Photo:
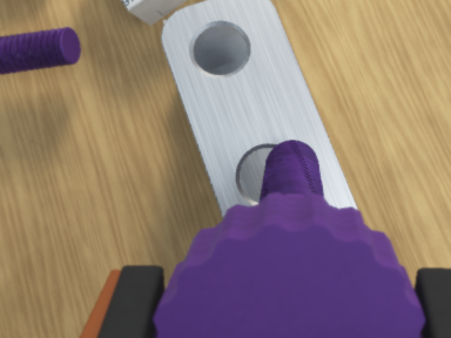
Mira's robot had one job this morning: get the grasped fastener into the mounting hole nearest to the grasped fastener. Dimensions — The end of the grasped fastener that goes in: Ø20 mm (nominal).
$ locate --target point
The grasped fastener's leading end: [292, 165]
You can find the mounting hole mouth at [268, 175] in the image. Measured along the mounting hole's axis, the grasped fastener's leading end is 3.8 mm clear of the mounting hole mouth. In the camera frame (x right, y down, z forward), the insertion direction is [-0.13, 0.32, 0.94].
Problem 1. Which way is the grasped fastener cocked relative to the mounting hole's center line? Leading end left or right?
right

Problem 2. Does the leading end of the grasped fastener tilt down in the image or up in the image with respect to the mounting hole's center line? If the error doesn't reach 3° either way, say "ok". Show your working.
Leading end at [292, 165]
50 mm back along its center line: [291, 211]
If it were straight, that would be at [301, 140]
The difference has a component of 69.8 px down in the image
At about 3.5 px/mm, that's 69.8 / 3.5 = 19.9 mm
Its tail end leans asin(19.9 / 50) = 23° that way, so its leading end points up in the image
So: up

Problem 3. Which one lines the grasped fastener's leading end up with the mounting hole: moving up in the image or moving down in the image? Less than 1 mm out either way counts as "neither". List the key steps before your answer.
Leading end at [292, 165], mounting hole at [268, 175]
Gap along the axis ≈ 3.8 mm
Pushed straight in, it lands at [291, 166]
Its miss has a component of 9.2 px up in the image
Scale that way ≈ 2.73 px/mm
Offset = 9.2 / 2.73 = 3.4 mm
So: down

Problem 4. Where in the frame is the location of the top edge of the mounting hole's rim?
[269, 147]

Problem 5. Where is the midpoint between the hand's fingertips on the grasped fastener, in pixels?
[290, 305]

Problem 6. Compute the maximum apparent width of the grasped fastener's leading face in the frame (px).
50 px

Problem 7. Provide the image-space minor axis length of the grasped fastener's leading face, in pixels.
48 px

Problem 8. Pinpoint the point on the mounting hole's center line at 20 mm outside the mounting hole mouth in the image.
[268, 167]

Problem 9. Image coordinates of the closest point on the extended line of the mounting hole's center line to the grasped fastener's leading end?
[268, 174]
